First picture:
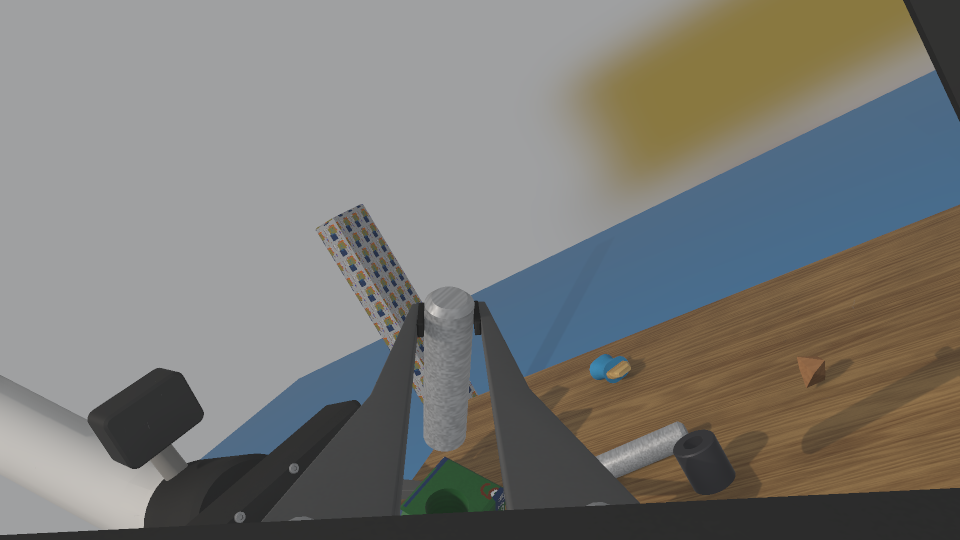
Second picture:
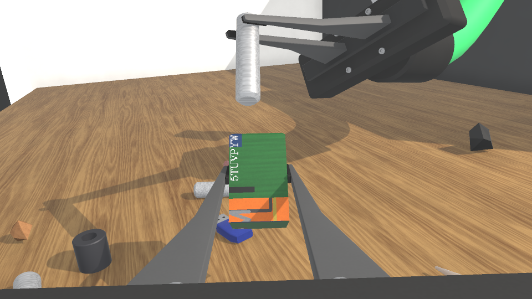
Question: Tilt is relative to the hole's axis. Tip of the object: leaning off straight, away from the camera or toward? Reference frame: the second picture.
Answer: Toward

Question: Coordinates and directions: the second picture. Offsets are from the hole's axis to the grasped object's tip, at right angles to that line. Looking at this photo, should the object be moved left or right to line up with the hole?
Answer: It should be moved right.

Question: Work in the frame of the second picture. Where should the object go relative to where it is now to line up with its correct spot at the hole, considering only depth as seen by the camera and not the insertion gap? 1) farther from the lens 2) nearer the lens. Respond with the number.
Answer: 1
